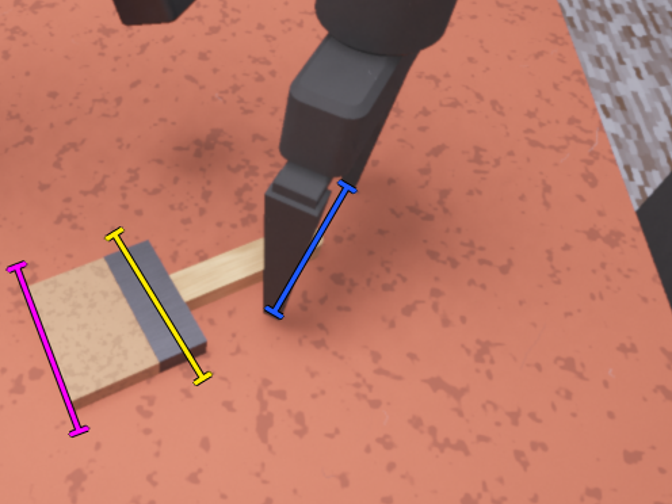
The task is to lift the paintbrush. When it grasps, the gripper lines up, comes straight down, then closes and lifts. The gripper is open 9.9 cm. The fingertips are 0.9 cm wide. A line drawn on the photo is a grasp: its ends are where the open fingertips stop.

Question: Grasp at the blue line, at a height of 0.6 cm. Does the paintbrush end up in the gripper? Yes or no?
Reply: No
